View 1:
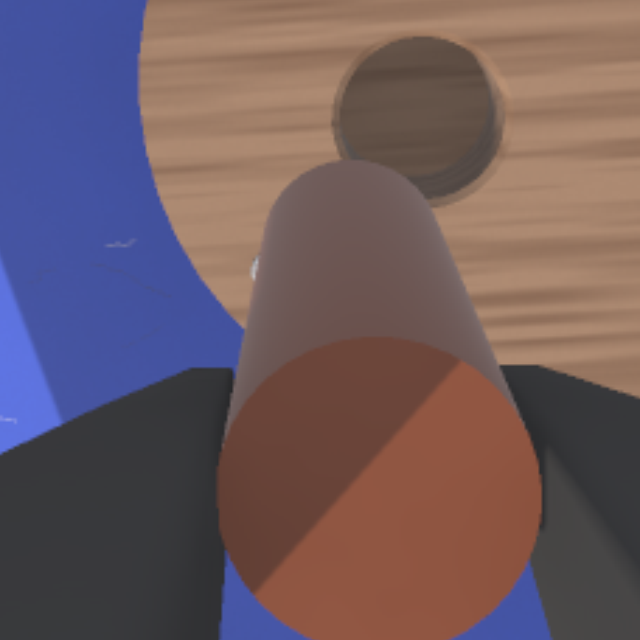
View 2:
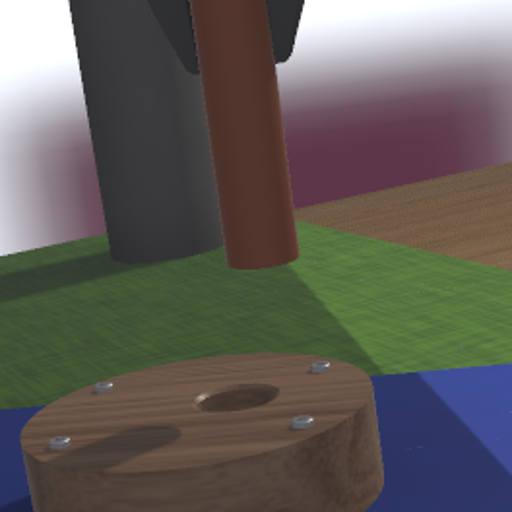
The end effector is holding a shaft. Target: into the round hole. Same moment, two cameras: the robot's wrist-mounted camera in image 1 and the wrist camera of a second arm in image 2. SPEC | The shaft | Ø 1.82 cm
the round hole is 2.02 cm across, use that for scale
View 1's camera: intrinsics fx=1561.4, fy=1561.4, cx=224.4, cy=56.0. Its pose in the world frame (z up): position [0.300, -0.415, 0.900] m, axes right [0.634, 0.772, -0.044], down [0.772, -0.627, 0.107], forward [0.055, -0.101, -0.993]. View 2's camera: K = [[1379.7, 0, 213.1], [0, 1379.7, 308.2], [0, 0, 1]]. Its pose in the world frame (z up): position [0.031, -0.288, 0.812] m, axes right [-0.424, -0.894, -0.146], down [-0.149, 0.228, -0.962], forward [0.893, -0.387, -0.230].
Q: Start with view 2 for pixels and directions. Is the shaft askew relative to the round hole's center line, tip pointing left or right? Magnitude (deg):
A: 0.4° left
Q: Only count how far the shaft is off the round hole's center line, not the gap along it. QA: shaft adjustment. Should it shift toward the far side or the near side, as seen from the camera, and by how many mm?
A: Near side, 5.7 mm
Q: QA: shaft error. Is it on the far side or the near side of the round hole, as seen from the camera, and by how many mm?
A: Far side, 5.7 mm
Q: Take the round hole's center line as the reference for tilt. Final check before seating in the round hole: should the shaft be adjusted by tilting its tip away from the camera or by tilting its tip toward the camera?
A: It should be adjusted by tilting its tip 2.2° toward the camera.
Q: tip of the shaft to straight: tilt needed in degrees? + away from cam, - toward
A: -2.2°
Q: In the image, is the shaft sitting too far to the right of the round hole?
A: Yes
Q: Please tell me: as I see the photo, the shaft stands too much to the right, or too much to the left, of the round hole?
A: Too much to the right
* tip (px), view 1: (351, 248)
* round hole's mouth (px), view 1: (422, 119)
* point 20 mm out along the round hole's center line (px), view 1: (437, 146)
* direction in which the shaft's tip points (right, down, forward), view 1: [0.06, -0.07, 1.00]
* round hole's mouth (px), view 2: (236, 397)
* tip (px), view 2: (263, 259)
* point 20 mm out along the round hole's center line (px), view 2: (224, 320)
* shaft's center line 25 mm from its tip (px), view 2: (249, 160)
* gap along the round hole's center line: 32.5 mm
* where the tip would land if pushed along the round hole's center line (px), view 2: (280, 384)
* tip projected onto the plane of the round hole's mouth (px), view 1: (341, 187)
